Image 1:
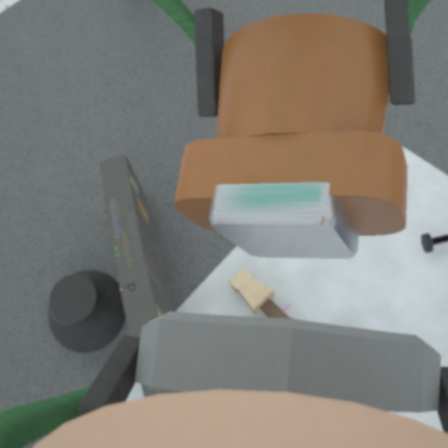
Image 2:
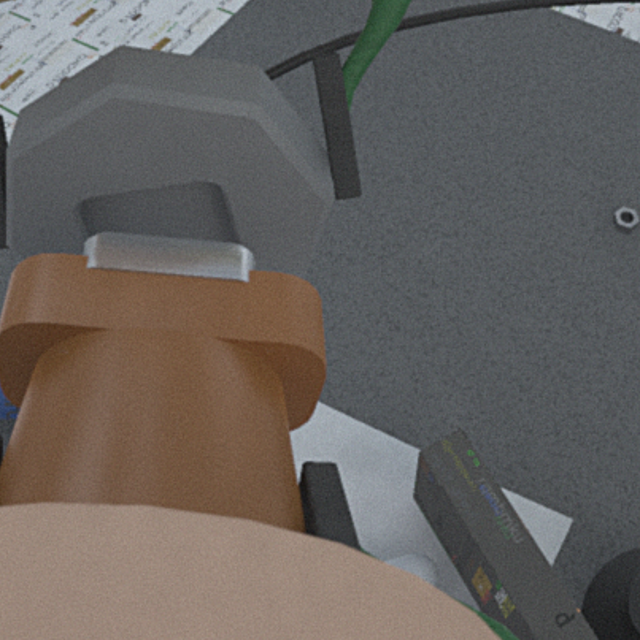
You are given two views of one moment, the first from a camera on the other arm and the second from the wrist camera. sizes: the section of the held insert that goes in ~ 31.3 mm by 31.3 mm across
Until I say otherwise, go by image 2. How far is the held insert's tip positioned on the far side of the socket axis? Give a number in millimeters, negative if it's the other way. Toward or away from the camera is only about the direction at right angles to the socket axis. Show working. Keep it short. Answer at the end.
Image 2: leading end at (166,291), socket at (163,245)
Image 1: leading end at (286,242), socket at (296,339)
Let g be the gap along the axis, d the offset away from image 2's camera, and s the offset to the right in image 2
s ≈ 1.4 mm
In image 2 it looks 8.8 mm out along the axis: 0.72 g + 0.7 d = 8.8
In image 1 it looks 23.7 mm out along the axis: 1.0 g - 0.09 d - 0.03 s = 23.7
Solving: g = 22.8 mm, d = -10.8 mm
Answer: -10.8
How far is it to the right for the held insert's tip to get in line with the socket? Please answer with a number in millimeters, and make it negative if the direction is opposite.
-1.4
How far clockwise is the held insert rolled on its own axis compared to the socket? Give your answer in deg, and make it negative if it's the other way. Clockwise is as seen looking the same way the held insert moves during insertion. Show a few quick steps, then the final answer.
Across its leading end, its midline runs from (90,284) to (242,297)
Matched to the socket, that would run from (94,300) to (241,281)
So it's rolled about 18° clockwise
Answer: +18
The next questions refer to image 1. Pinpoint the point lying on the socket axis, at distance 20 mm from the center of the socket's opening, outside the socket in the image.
(303,264)
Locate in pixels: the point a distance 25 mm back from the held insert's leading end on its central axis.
(296,151)
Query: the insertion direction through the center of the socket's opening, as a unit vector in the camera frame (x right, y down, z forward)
[-0.08, 0.93, -0.36]
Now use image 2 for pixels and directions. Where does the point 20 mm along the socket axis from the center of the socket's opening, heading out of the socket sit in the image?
(157,314)
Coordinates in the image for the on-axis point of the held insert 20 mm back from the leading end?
(159,374)
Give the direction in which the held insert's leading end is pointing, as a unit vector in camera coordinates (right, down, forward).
[0.05, -0.67, 0.75]
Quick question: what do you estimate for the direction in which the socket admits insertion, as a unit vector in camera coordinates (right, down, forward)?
[0.05, -0.67, 0.75]
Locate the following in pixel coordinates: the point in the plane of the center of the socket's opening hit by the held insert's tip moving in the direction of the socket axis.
(173,211)
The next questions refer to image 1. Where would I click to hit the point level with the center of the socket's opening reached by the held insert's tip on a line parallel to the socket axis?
(276,334)
